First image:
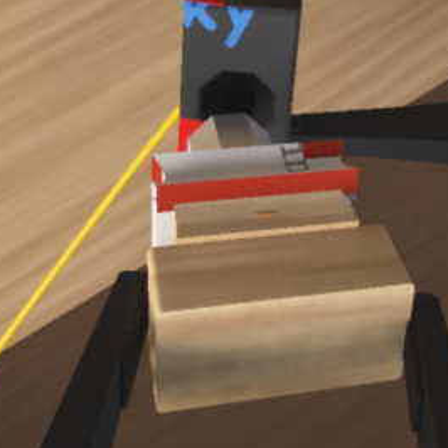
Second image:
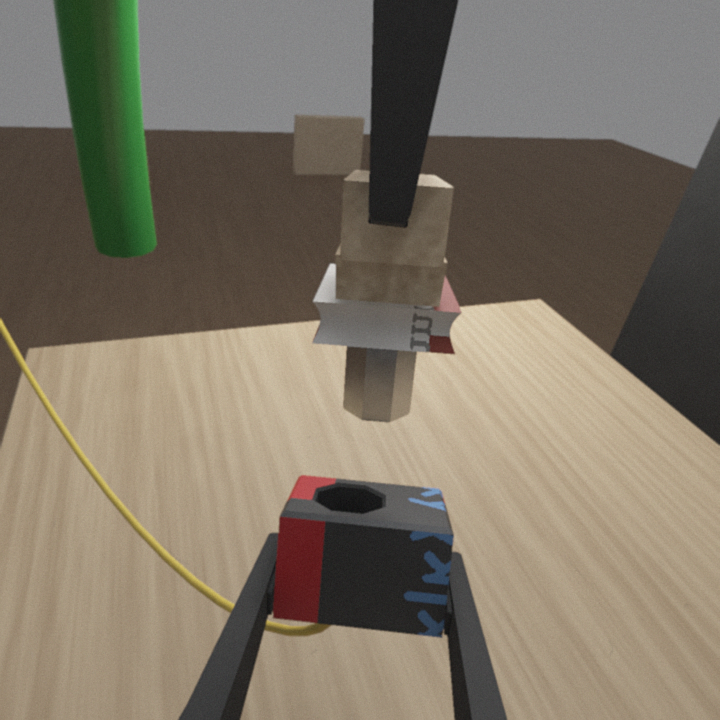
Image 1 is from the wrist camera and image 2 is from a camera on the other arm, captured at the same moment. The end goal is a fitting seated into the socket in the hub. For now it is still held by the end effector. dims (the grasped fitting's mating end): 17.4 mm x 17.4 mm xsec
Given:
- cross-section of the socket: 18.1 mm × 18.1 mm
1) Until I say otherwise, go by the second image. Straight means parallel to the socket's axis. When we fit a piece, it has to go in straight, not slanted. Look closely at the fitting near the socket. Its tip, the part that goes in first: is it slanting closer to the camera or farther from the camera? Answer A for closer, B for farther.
B
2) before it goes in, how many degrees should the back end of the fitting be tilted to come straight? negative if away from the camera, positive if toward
-15.3°
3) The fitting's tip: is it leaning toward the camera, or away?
away
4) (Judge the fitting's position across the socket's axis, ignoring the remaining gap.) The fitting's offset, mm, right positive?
5.0 mm
